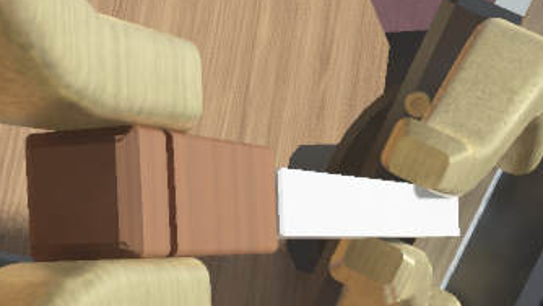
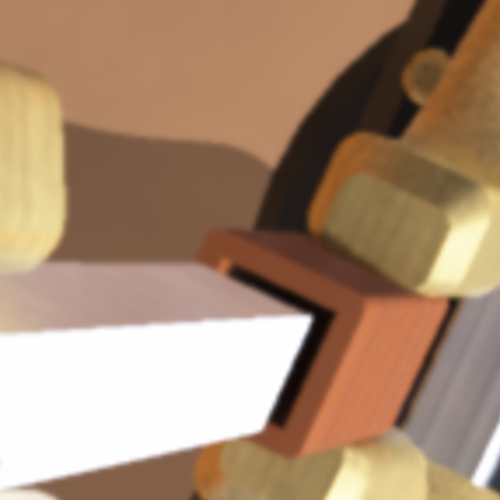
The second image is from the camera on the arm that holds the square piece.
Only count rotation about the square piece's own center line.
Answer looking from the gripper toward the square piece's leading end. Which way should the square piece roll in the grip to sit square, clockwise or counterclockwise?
Counterclockwise

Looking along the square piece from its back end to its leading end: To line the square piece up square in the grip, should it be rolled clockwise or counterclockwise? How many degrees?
28° counterclockwise
